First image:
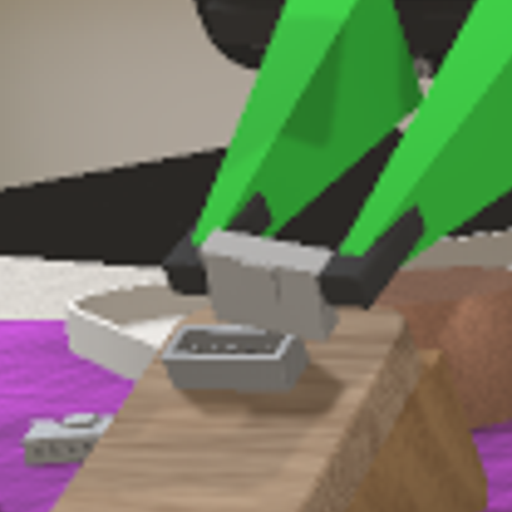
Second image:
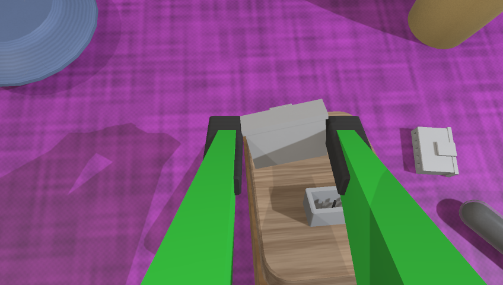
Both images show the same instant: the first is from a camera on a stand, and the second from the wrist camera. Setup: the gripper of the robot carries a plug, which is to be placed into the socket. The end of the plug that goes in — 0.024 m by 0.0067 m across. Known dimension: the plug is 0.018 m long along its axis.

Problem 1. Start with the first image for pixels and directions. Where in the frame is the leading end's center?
(277, 322)
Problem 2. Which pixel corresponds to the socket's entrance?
(229, 342)
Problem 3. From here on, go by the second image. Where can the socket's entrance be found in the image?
(347, 197)
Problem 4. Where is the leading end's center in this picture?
(289, 155)
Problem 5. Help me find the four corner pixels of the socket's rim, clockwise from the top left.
(311, 191), (377, 186), (385, 203), (316, 209)
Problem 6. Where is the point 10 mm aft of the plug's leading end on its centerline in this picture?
(285, 134)
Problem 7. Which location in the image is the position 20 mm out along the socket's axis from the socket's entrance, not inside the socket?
(362, 158)
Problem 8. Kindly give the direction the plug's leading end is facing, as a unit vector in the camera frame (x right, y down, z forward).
[0.20, 0.68, 0.70]
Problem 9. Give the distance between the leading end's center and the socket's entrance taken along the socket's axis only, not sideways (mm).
13.5
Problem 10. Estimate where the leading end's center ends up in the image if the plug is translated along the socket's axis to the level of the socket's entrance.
(286, 180)
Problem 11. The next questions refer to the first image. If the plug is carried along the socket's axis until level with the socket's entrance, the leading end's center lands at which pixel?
(297, 374)
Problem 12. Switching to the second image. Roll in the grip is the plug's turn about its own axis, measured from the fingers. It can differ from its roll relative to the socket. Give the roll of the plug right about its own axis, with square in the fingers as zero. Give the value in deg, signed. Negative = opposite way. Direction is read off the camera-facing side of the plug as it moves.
+5
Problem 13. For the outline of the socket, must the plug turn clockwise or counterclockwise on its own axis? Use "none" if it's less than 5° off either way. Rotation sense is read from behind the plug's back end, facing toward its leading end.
none
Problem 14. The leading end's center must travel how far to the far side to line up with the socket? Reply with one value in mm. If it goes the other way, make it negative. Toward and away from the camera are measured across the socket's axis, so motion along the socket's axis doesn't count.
-0.3
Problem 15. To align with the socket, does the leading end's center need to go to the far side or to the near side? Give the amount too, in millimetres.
0.3 mm to the near side
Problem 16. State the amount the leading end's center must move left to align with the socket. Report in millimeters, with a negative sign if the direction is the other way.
-22.4
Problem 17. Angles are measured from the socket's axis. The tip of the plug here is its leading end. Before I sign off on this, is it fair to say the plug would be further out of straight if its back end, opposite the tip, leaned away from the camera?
No
